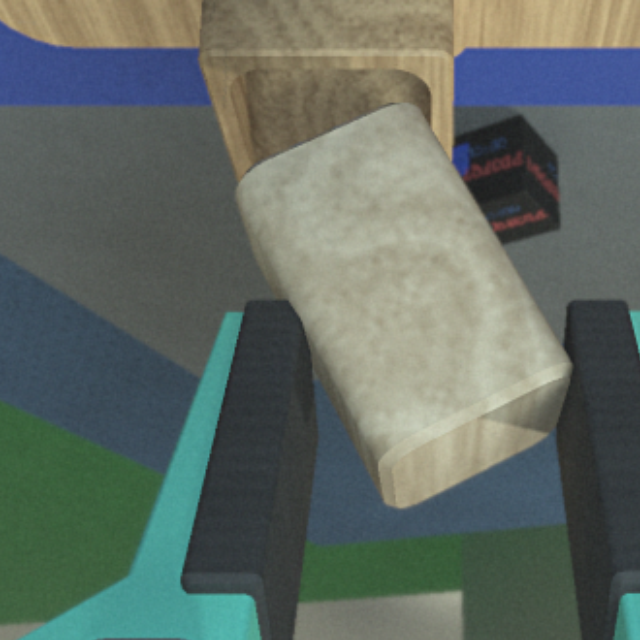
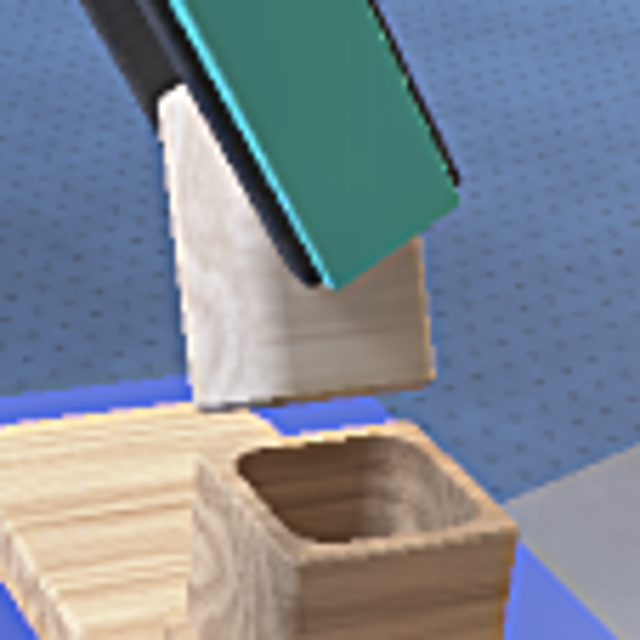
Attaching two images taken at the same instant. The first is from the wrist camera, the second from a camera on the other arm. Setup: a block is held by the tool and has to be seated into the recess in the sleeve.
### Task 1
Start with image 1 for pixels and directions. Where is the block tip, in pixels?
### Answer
(331, 183)
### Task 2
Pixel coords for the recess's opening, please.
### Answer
(335, 129)
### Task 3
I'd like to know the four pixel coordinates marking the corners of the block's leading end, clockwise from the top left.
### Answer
(235, 171), (408, 93), (412, 194), (264, 262)
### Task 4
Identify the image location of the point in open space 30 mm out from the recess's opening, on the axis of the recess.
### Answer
(328, 408)
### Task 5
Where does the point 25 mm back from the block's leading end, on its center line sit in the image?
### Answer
(455, 404)
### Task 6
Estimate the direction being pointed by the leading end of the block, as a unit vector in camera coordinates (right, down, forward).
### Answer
[-0.47, -0.85, 0.25]
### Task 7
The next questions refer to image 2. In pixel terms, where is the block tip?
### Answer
(313, 402)
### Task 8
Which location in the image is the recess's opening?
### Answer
(355, 486)
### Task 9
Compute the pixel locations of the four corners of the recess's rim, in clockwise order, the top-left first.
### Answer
(220, 453), (402, 429), (495, 521), (303, 549)
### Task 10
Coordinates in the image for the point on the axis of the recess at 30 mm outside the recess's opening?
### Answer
(388, 181)
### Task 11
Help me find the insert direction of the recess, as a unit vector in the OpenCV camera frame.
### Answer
[-0.04, 0.85, 0.53]
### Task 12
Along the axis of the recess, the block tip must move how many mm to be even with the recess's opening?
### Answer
9 mm
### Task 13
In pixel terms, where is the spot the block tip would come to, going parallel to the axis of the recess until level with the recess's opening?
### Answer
(304, 492)
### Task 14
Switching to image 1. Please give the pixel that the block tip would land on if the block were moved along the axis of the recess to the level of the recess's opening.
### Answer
(333, 98)
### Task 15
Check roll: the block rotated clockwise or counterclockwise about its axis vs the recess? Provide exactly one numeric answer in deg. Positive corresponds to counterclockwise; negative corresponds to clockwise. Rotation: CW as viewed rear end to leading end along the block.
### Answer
0.0
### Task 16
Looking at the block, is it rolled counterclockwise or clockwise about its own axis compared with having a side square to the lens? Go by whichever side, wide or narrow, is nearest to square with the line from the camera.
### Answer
Clockwise
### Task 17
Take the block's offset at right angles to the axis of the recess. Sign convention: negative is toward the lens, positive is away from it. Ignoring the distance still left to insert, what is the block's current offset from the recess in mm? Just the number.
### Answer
-5
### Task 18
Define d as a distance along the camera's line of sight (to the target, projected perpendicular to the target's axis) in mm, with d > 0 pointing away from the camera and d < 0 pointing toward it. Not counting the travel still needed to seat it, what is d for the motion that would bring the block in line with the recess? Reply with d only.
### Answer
5
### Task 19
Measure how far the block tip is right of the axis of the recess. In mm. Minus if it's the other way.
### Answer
0
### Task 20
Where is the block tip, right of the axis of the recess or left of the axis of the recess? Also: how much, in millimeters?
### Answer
0 mm
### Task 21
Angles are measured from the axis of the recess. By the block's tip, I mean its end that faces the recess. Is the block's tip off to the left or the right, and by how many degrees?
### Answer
The left, 27.4°
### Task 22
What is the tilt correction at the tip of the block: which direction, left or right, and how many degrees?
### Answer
Right, 27.4°
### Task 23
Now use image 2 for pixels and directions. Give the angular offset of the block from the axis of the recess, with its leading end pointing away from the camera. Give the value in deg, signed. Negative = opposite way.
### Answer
-24.9
